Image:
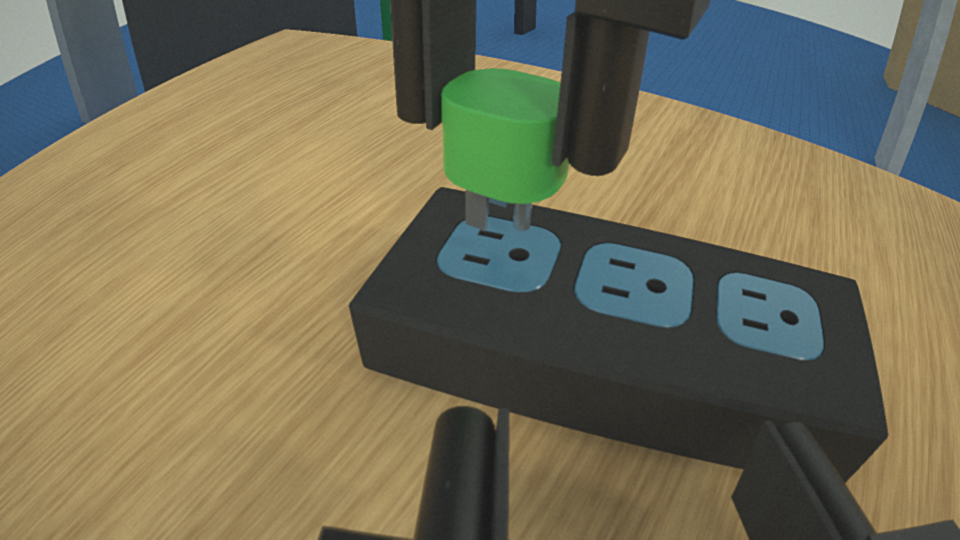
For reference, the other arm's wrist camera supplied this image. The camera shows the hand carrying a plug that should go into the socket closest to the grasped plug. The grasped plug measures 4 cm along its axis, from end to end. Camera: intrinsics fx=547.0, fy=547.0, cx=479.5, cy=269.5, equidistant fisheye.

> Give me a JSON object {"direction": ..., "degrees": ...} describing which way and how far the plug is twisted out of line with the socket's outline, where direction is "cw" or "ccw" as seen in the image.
{"direction": "cw", "degrees": 9}
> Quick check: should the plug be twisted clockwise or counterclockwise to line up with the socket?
counterclockwise
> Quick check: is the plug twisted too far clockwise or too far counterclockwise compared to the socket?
clockwise
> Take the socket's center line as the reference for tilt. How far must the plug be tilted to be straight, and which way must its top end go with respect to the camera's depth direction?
2 degrees, top end away from the camera
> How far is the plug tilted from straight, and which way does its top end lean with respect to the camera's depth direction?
2 degrees, top end toward the camera
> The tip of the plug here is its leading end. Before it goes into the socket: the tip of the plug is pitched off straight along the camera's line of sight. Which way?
Away from the lens
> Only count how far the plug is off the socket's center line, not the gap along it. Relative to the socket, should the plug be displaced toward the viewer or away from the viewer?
Toward the viewer
